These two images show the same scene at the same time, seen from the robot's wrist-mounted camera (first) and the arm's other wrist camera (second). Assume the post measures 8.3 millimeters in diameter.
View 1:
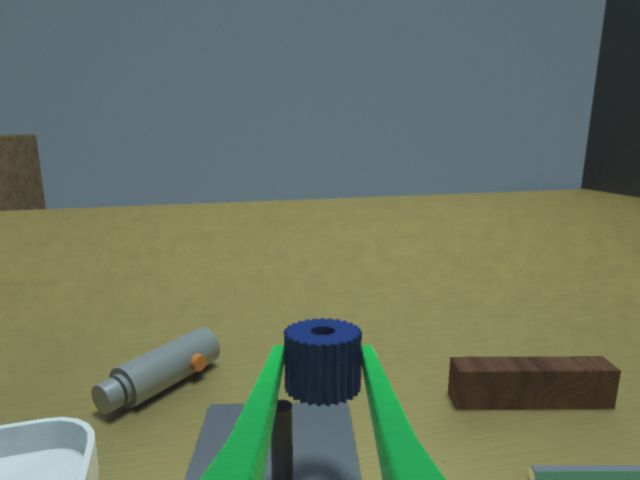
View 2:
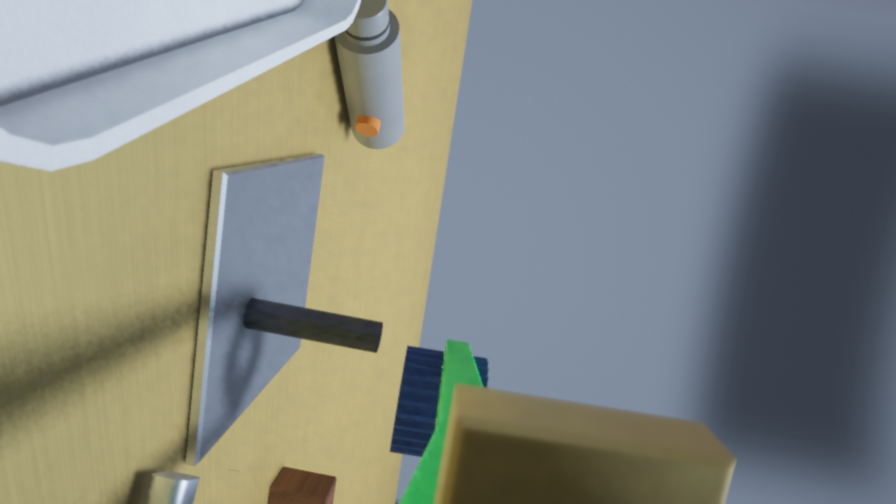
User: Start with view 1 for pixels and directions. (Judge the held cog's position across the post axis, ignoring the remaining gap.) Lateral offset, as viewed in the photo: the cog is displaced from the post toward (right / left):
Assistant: Right
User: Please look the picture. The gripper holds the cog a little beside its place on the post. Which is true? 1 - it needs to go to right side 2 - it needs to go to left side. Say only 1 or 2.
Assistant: 2
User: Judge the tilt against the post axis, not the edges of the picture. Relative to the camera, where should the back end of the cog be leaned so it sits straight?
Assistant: Toward the camera
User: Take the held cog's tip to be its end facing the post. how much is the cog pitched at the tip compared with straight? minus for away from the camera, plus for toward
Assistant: +4°
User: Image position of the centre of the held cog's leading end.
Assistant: (322, 387)
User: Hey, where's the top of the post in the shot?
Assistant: (281, 405)
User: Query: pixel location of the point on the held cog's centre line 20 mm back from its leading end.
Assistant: (322, 335)
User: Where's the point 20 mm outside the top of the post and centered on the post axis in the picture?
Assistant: (280, 356)
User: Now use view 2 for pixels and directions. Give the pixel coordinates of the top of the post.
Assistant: (379, 337)
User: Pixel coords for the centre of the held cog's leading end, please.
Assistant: (398, 397)
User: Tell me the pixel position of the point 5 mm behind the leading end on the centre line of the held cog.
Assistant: (417, 400)
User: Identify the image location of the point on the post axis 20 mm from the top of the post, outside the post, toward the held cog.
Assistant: (454, 351)
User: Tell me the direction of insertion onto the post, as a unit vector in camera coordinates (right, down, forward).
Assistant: [-0.98, -0.18, 0.04]
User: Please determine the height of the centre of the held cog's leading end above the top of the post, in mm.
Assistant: 7.6 mm
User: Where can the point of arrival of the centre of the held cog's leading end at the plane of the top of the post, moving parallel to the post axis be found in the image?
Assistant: (370, 392)
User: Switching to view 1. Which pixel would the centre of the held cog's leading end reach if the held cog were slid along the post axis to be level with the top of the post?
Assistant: (322, 405)
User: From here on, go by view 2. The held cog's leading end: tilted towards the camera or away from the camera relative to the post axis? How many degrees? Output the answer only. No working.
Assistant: towards, 4°
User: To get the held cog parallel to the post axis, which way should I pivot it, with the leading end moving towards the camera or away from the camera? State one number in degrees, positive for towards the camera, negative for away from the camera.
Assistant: -4
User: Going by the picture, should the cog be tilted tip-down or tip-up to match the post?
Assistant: tip-up
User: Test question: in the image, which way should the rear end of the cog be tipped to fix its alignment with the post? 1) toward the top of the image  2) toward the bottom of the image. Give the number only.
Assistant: 2
